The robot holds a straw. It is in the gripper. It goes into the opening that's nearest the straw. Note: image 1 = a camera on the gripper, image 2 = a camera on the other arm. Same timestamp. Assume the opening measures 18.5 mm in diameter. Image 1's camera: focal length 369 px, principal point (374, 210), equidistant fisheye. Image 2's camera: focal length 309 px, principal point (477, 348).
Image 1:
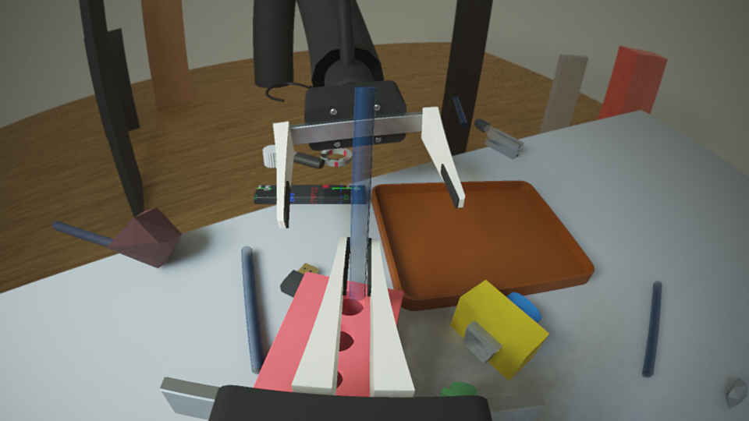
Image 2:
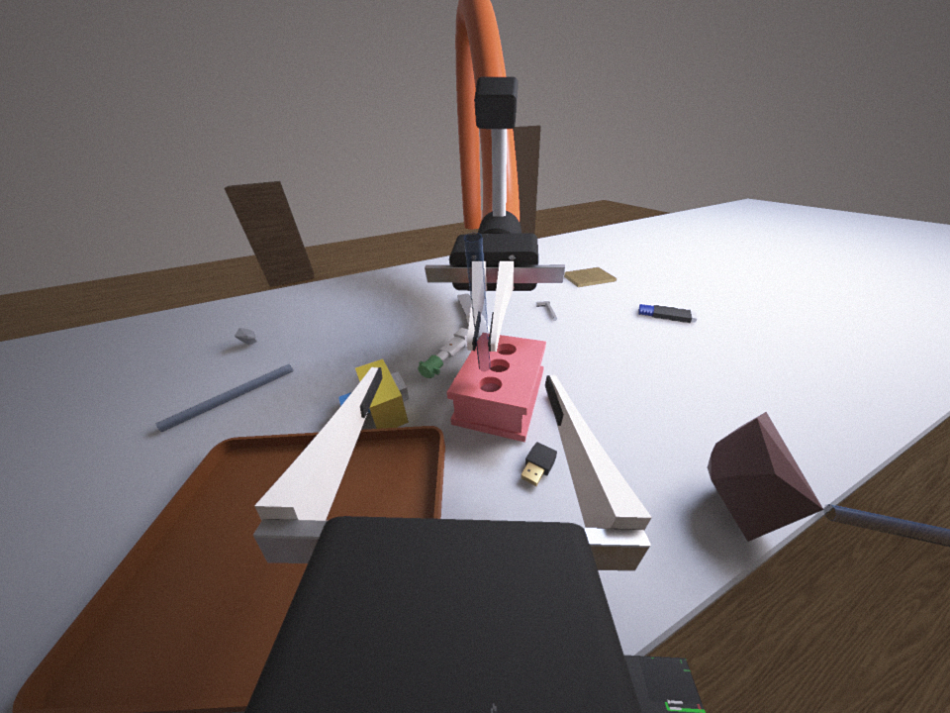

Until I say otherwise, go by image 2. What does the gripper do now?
Tilt the straw's back end 15° away from the camera, pivoting on its lower end. Move the straw 3.9 mm right and 5.4 mm toward the camera. Then guide it straight in.
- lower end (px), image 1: (357, 295)
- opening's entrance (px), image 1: (349, 303)
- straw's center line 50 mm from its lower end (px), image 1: (360, 211)
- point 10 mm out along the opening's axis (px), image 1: (349, 292)
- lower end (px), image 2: (484, 366)
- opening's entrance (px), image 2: (490, 384)
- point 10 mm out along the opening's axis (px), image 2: (489, 374)
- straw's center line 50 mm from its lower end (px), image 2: (480, 321)
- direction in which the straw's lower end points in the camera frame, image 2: [0.07, 0.64, 0.77]
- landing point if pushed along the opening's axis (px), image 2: (485, 379)
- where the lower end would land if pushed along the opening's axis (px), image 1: (356, 310)
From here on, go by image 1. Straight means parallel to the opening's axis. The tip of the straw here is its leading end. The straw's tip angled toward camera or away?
toward
